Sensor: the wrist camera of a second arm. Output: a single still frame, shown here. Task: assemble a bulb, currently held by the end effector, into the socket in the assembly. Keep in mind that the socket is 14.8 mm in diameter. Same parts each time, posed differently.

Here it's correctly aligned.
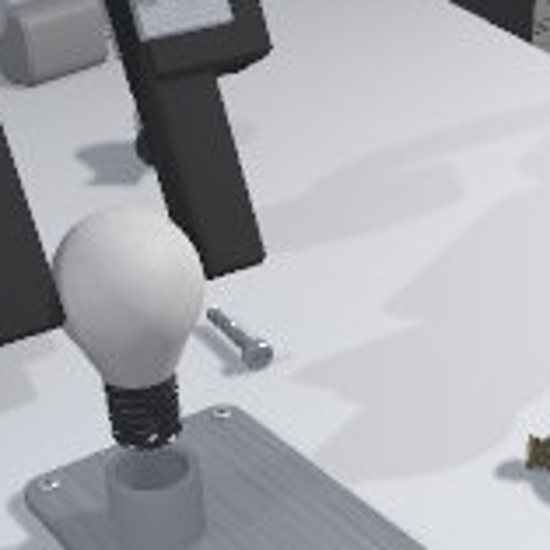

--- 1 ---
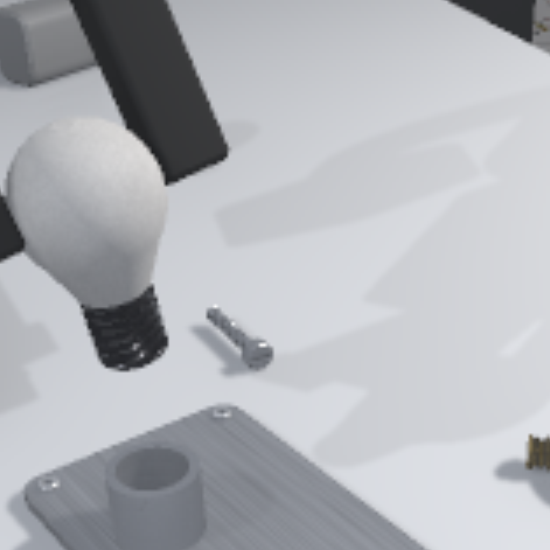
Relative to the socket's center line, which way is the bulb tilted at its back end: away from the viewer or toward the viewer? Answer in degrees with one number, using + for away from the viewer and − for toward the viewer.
-3
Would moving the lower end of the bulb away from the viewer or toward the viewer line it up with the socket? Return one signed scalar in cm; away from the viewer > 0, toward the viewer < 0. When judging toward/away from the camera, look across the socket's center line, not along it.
-0.5
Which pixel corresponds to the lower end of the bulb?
(134, 350)
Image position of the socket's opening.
(152, 468)
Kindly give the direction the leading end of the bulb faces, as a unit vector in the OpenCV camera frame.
[0.18, 0.72, 0.67]

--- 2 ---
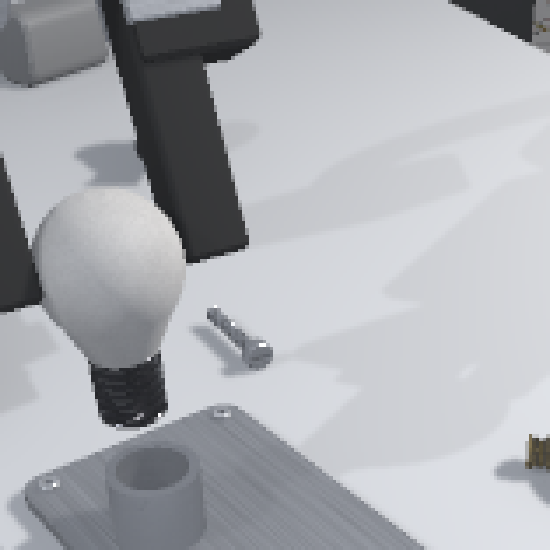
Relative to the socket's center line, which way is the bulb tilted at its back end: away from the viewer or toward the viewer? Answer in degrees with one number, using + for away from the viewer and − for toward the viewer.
-2
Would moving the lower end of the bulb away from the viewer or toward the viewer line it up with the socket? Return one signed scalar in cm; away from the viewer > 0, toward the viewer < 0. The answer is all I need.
-0.4
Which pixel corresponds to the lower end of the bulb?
(133, 410)
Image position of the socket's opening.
(152, 468)
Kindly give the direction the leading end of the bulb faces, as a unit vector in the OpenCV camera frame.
[0.06, 0.77, 0.64]

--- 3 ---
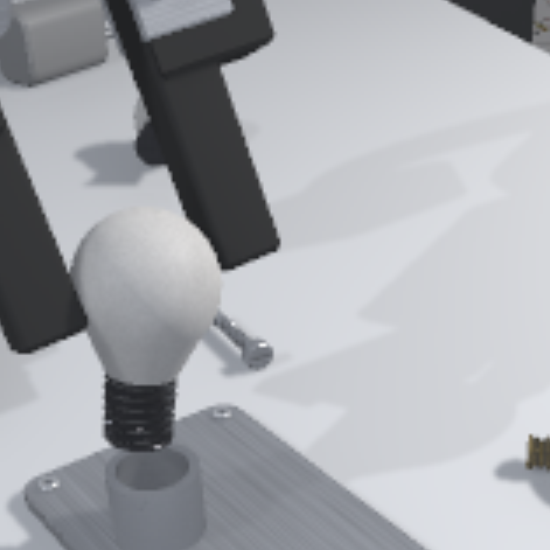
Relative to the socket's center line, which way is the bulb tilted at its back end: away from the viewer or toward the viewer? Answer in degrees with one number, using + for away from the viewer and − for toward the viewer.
6
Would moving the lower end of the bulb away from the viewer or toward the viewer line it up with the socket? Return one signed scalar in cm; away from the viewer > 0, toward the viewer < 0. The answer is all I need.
0.0
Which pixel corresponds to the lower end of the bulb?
(137, 437)
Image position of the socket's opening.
(152, 468)
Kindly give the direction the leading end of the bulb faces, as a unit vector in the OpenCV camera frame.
[-0.11, 0.86, 0.50]

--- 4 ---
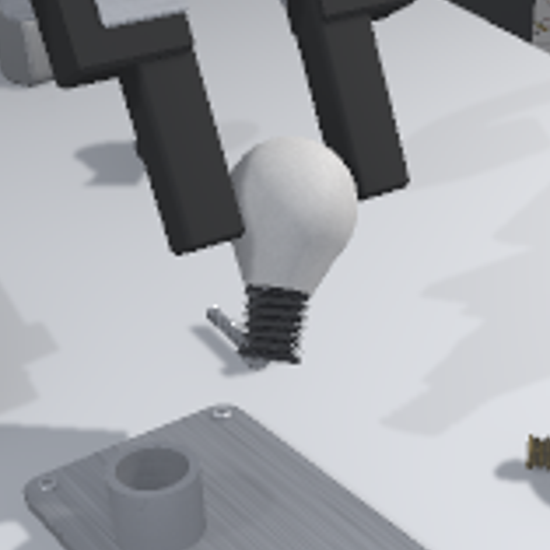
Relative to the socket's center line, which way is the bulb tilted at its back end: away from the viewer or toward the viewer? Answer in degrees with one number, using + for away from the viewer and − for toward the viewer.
31
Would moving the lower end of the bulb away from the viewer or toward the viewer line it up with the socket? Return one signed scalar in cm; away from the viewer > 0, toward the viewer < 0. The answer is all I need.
-1.7
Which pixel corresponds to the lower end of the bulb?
(268, 359)
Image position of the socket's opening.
(152, 468)
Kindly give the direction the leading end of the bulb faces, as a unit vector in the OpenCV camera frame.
[-0.14, 0.98, 0.11]

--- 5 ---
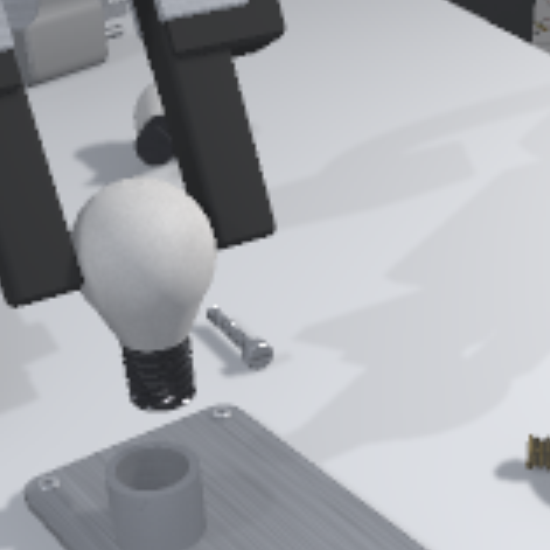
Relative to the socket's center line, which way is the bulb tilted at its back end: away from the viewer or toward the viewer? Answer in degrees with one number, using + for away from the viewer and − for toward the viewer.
1
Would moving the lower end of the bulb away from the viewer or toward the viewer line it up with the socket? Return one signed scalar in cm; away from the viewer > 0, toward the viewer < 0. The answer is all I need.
-1.3
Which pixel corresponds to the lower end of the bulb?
(163, 395)
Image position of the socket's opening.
(152, 468)
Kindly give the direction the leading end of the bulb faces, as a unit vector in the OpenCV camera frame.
[0.06, 0.79, 0.61]

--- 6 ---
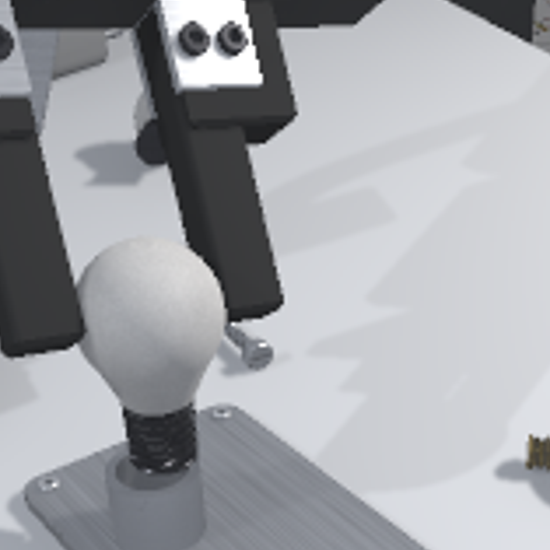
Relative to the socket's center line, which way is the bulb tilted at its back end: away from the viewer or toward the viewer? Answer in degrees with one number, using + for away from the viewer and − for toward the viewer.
0
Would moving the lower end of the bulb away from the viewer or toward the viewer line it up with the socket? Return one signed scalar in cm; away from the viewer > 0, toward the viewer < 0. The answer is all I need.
0.1
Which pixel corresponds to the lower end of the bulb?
(164, 456)
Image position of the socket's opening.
(152, 468)
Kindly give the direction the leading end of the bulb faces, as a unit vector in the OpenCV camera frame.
[0.03, 0.79, 0.62]

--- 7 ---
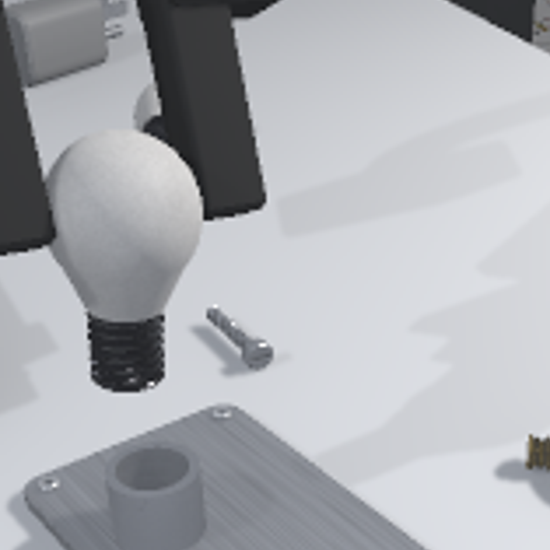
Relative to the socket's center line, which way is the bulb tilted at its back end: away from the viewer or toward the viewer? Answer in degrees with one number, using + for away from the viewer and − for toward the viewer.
3
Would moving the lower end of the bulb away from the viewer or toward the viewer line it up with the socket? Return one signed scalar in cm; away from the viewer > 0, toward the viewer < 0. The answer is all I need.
0.1
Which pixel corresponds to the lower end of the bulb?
(127, 376)
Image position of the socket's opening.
(152, 468)
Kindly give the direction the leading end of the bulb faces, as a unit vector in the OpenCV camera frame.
[-0.05, 0.83, 0.56]
